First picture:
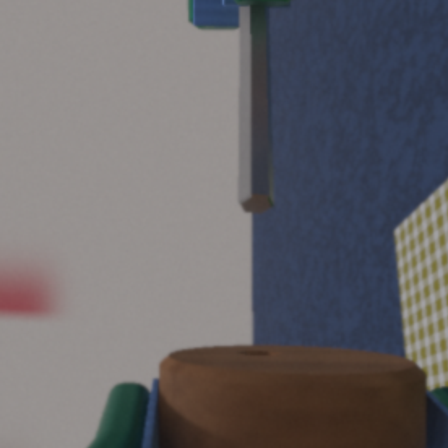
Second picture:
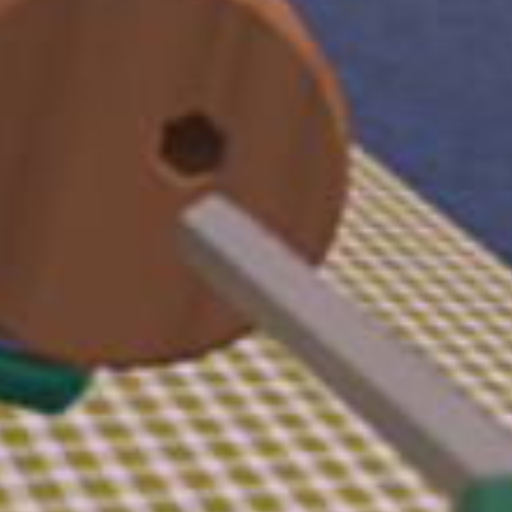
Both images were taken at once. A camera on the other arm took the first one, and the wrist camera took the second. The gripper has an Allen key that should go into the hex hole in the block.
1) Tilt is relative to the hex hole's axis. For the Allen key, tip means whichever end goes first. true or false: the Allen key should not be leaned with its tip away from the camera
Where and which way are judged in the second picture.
false
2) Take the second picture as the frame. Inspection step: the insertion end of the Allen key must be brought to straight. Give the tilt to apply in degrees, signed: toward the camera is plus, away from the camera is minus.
-15°
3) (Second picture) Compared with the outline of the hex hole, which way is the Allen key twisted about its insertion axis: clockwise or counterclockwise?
It's twisted counterclockwise.
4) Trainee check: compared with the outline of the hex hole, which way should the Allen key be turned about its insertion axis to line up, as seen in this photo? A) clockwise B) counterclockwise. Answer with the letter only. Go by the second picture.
A
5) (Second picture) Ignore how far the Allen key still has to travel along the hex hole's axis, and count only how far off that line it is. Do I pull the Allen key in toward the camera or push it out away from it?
Push it out away from the camera, 1.8 mm.
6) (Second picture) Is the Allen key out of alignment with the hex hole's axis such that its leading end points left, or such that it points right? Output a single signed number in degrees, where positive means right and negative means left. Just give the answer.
-21
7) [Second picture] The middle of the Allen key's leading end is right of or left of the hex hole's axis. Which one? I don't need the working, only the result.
left
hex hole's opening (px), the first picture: (259, 353)
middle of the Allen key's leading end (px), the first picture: (256, 205)
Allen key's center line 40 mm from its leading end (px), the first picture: (254, 45)
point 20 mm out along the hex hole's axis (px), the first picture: (260, 242)
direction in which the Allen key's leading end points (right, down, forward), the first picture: [-0.05, 0.90, -0.42]
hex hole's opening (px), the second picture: (192, 148)
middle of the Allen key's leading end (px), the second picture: (205, 227)
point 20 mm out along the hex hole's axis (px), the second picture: (213, 217)
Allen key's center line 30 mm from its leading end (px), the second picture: (416, 410)
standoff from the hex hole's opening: 26.4 mm
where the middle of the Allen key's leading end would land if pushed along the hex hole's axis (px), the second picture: (179, 134)
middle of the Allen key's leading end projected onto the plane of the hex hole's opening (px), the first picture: (254, 353)
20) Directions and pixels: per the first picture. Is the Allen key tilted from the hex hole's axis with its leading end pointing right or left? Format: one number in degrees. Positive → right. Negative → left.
1
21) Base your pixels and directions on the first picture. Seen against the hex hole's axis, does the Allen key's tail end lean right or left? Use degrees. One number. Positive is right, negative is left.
-1
